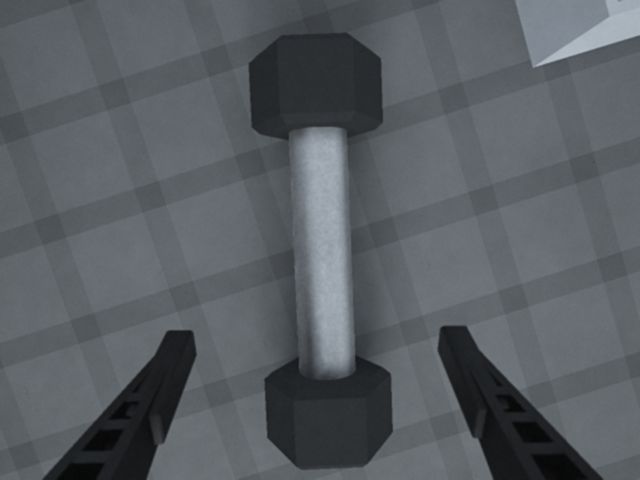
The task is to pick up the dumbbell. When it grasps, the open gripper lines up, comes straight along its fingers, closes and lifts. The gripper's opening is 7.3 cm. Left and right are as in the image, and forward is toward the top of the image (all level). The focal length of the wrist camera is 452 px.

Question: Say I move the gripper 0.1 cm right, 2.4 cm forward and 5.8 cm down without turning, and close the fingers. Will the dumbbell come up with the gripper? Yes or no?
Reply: Yes

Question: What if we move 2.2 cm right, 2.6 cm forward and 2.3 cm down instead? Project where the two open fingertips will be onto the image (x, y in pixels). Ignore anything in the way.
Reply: [274, 250] and [483, 247]

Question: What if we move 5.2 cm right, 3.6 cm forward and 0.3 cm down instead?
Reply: [367, 221] and [607, 218]

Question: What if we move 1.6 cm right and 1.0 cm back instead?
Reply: [247, 375] and [488, 370]
